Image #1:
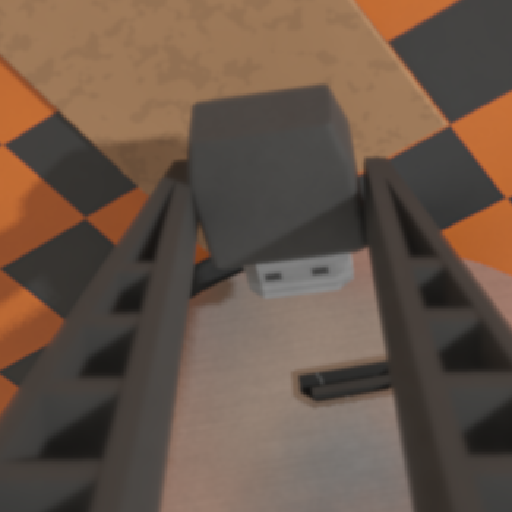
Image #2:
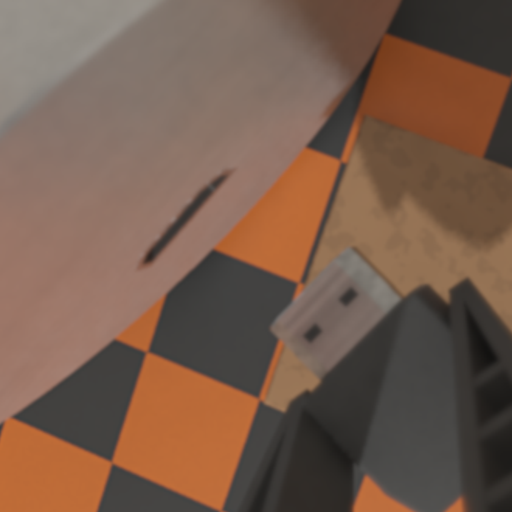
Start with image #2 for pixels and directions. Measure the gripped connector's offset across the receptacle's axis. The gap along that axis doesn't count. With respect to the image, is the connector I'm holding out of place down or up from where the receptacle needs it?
up

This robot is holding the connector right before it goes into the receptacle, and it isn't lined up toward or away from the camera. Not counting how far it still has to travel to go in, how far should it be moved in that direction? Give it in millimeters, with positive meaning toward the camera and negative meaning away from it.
+3.5 mm
